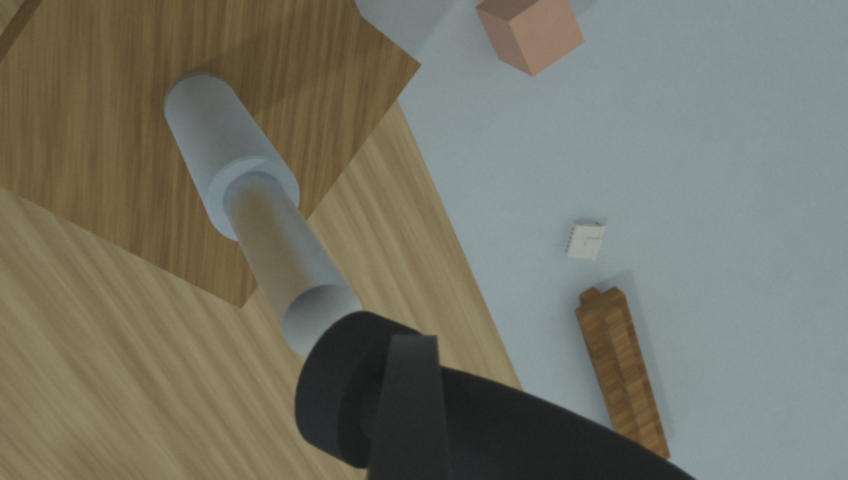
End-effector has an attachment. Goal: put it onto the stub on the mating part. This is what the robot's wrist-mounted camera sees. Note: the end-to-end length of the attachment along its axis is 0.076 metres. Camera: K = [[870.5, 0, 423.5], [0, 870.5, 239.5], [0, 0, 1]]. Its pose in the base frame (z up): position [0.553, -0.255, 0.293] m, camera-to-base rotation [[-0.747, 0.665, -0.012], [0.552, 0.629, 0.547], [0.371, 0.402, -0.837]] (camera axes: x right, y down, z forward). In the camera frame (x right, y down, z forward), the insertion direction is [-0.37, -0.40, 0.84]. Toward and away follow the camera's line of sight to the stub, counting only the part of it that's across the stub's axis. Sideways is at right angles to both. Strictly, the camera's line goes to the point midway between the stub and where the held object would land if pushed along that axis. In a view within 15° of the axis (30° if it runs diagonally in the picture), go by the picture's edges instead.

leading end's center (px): (344, 378)
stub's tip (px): (323, 321)
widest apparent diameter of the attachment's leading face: 145 px
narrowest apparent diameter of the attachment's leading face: 82 px
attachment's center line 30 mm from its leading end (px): (520, 460)
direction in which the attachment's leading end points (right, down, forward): [-0.79, -0.26, 0.55]
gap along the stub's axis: 17 mm
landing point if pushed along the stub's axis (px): (313, 323)
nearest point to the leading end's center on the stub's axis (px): (354, 376)
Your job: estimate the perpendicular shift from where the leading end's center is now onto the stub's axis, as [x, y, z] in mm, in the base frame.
[-1.3, 1.0, 0.0]
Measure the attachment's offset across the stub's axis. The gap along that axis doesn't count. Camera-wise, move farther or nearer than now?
Farther
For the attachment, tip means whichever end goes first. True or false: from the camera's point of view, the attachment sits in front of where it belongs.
True
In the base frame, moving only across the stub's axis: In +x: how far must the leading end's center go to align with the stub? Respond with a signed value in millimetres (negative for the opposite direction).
-1
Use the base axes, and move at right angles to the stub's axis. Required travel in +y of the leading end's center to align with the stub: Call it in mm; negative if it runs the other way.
1
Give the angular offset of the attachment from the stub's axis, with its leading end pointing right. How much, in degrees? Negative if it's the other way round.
-29
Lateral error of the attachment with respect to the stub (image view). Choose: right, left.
Left
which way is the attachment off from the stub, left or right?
left
